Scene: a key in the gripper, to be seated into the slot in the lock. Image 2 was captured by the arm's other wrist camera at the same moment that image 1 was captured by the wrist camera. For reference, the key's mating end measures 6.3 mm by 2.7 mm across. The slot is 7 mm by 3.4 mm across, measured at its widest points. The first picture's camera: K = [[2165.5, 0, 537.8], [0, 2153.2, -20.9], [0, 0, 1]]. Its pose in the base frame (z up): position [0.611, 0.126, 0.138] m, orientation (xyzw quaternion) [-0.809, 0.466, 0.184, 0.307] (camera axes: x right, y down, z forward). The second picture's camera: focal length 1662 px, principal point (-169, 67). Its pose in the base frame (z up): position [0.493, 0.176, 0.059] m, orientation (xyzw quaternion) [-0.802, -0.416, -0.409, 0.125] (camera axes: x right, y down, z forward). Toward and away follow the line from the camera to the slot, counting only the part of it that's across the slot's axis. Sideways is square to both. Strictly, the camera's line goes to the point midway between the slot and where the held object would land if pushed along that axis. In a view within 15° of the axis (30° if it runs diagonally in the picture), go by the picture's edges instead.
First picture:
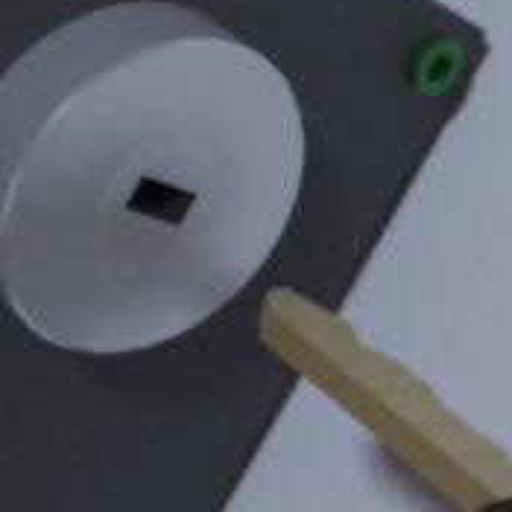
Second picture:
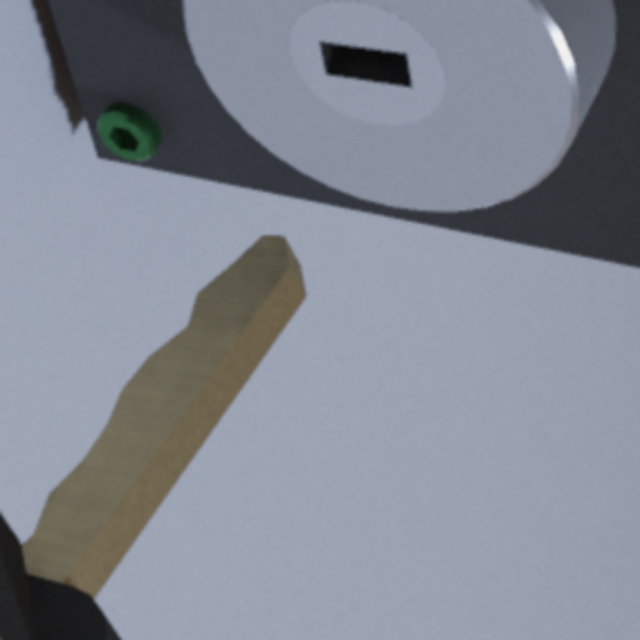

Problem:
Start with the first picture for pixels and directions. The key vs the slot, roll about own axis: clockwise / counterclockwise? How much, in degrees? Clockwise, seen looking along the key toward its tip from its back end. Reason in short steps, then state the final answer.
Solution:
Across its tip, its midline runs from (267, 318) to (277, 289)
Matched to the slot, that would run from (264, 318) to (281, 289)
So it's rolled about 17° counterclockwise
So: 17° counterclockwise

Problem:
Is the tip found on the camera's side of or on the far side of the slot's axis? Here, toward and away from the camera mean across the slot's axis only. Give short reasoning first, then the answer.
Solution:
The first picture: tip at (272, 303), slot at (161, 200)
The second picture: tip at (281, 250), slot at (365, 64)
Let g be the gap along the axis, d the offset away from the first picture's camera, and s the offset downward in the first picture
s ≈ 0.5 mm
In the first picture it looks 12.3 mm out along the axis: 0.69 g + 0.73 d = 12.3
In the second picture it looks 1.9 mm across the axis (right is positive): -0.97 d - 0.26 s = 1.9
Solving: g = 20.0 mm, d = -2.1 mm
So: camera's side

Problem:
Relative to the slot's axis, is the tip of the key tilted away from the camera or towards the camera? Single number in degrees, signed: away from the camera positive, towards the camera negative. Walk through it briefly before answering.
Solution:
Tip at (272, 303)
20 mm back along its center line: (432, 433)
If it were straight, that would be at (422, 430)
The difference has a component of 10.6 px away from the camera
At about 8.1 px/mm, that's 10.6 / 8.1 = 1.3 mm
Its back end leans asin(1.3 / 20) = 4° that way, so its tip points towards the camera
So: -4
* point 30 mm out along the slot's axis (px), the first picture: (360, 369)
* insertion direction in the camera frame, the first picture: [-0.64, -0.38, 0.67]
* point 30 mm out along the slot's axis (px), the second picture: (189, 342)
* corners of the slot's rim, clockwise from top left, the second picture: (318, 40), (407, 52), (413, 87), (325, 74)
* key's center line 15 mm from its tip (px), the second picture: (170, 403)
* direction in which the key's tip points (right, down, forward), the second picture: [0.62, -0.61, 0.50]
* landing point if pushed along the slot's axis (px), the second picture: (393, 68)
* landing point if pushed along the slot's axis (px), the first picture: (143, 194)

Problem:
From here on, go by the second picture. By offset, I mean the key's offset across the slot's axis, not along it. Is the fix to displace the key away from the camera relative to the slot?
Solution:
Yes

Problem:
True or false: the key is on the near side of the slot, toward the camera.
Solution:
True

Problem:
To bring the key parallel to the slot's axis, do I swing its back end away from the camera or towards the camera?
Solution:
towards

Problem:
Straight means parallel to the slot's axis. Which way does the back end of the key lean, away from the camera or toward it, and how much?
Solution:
Away from the camera, 2 degrees.
